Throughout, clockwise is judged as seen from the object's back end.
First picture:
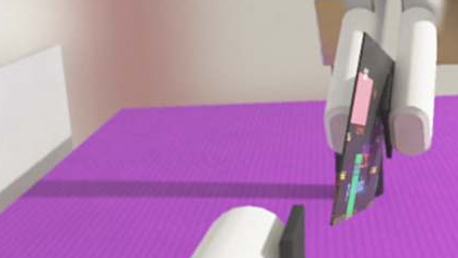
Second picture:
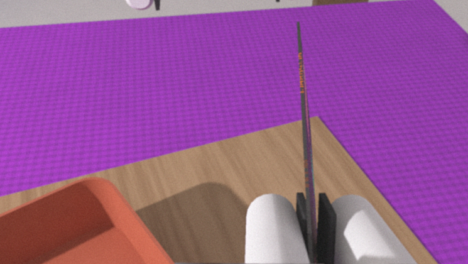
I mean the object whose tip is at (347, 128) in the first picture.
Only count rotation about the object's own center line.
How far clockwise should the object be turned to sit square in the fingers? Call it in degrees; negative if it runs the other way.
10
